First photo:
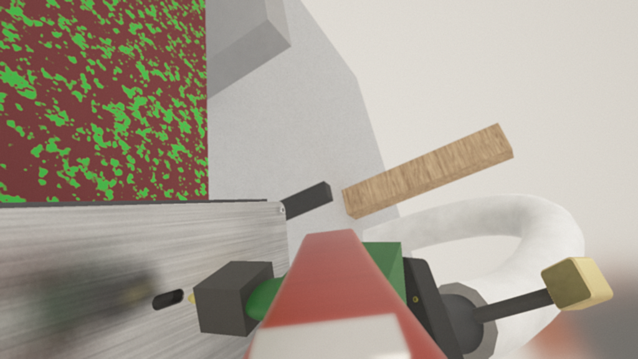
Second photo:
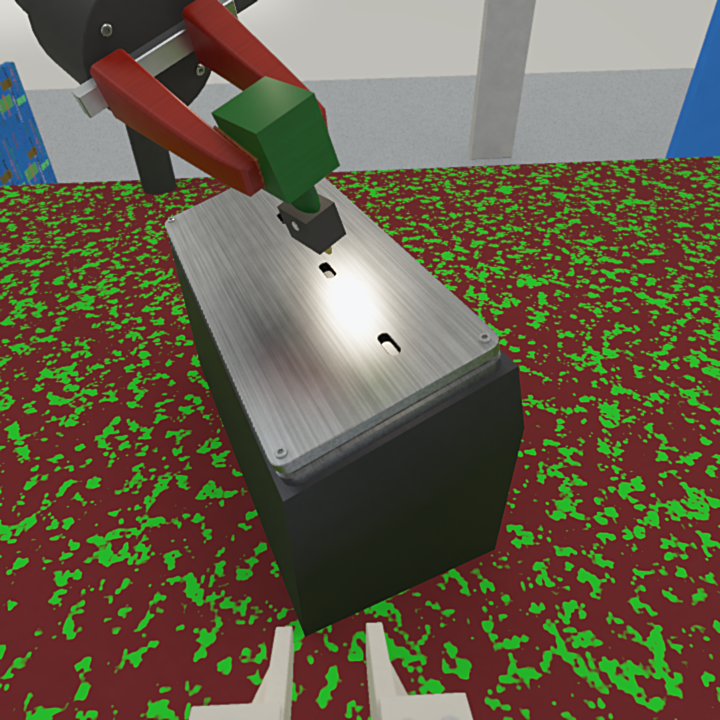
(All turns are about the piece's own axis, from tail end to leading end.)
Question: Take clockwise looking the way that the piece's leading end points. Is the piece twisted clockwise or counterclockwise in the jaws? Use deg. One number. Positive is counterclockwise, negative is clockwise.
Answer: -1.9

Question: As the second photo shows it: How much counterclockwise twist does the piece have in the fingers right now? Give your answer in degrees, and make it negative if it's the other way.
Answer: -1.9

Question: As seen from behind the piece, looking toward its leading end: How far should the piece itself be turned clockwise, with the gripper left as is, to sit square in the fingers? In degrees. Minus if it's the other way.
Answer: -1.9
